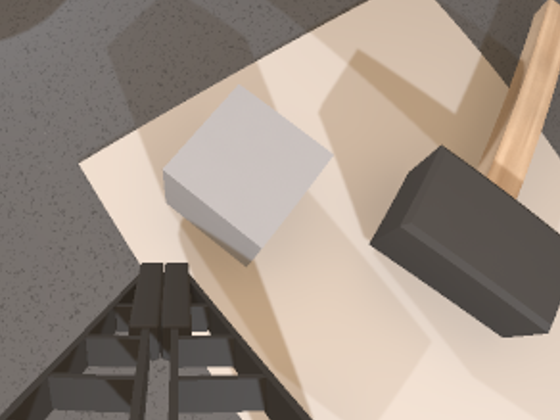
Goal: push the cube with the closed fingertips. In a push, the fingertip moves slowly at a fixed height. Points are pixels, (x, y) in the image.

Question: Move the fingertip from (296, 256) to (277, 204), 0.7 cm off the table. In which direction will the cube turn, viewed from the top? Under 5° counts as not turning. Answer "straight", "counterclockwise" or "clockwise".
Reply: counterclockwise
